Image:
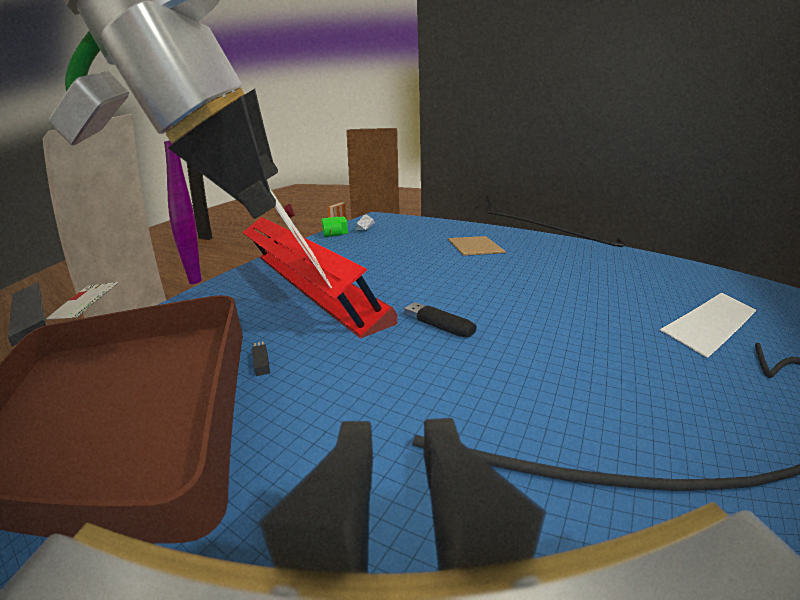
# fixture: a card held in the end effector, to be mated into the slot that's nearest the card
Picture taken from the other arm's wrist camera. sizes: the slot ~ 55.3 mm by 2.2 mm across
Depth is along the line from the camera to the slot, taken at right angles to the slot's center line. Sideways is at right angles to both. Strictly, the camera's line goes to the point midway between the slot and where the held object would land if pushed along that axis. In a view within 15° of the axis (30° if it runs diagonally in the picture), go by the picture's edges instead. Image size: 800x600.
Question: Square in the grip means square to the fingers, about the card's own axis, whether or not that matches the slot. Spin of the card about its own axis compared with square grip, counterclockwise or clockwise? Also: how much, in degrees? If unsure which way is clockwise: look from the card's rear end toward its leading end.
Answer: 9° counterclockwise
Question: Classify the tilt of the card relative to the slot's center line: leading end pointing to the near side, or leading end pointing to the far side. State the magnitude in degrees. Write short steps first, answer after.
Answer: Leading end at (321, 269)
50 mm back along its center line: (280, 208)
If it were straight, that would be at (280, 209)
The difference has a component of 0.2 px to the far side
At about 0.5 px/mm, that's 0.2 / 0.5 = 0.4 mm
Its rear end leans asin(0.4 / 50) = 0° that way
Final answer: 0°
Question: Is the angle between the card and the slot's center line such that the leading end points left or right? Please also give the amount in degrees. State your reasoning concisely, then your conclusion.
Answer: Leading end at (321, 269)
50 mm back along its center line: (280, 208)
If it were straight, that would be at (280, 209)
The difference has a component of 0.2 px left
At about 1.68 px/mm, that's 0.2 / 1.68 = 0.1 mm
Its rear end leans asin(0.1 / 50) = 0° that way
Final answer: 0°
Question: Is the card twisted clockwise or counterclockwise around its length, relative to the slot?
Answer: clockwise
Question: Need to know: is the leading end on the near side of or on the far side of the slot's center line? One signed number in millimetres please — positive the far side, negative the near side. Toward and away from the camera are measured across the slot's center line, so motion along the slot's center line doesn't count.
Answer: -2.4
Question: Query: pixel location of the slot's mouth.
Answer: (319, 268)
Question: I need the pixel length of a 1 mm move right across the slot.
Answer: 1.5
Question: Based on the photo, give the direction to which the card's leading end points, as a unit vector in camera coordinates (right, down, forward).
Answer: [0.39, 0.68, 0.63]
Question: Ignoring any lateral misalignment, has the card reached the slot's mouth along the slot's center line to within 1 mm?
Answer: yes
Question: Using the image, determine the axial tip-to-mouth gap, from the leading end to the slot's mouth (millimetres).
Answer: 0.4
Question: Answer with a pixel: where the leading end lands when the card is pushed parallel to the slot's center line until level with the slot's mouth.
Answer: (321, 269)
